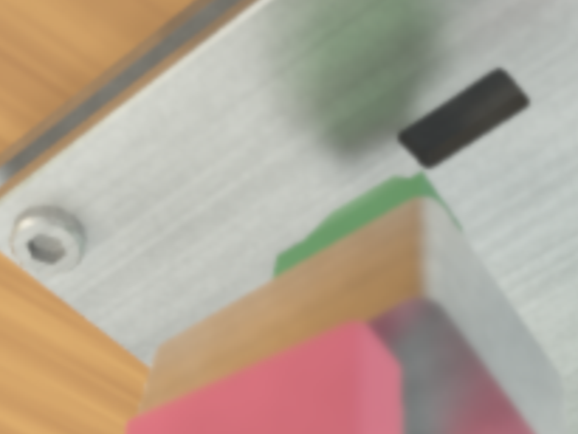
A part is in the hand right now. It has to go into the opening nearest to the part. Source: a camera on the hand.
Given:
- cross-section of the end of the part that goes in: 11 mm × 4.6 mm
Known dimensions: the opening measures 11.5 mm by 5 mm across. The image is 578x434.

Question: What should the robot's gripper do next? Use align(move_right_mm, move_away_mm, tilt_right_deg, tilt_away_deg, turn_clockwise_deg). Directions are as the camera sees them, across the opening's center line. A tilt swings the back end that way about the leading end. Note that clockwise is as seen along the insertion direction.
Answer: align(8.2, -5.0, 2, 11, -5)
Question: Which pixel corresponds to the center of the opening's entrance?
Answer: x=462, y=120
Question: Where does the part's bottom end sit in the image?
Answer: x=371, y=206
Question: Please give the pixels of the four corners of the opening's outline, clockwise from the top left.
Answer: x=392, y=136, x=500, y=64, x=534, y=103, x=427, y=172
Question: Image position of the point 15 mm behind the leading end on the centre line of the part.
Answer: x=364, y=294
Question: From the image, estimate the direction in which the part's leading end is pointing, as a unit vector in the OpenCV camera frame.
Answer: [0.05, -0.60, 0.80]
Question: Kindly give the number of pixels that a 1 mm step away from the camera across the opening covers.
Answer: 9.7
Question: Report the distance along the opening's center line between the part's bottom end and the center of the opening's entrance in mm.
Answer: 5 mm
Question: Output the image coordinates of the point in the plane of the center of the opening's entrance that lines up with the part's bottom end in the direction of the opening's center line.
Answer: x=371, y=172
